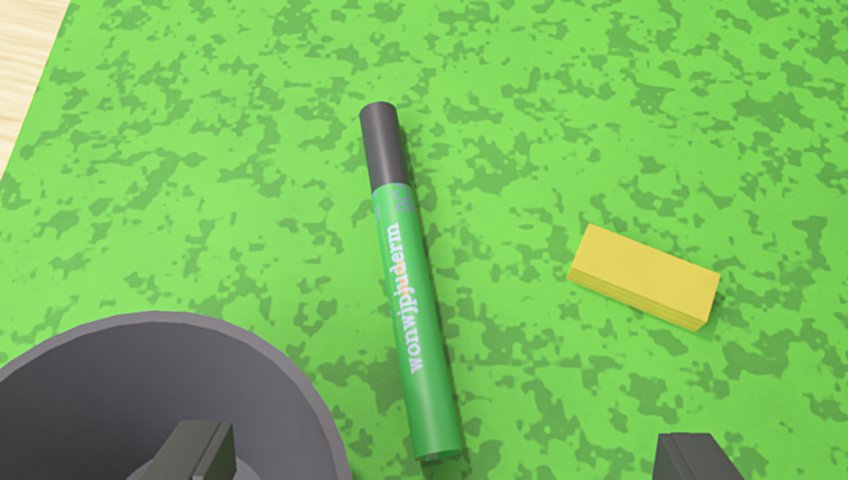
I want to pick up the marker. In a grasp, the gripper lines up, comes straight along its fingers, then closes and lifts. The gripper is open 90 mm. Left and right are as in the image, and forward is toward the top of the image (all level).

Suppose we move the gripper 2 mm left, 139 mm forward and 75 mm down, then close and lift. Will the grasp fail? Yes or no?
No

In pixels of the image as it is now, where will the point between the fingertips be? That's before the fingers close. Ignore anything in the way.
(431, 131)

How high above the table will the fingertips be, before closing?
8 mm
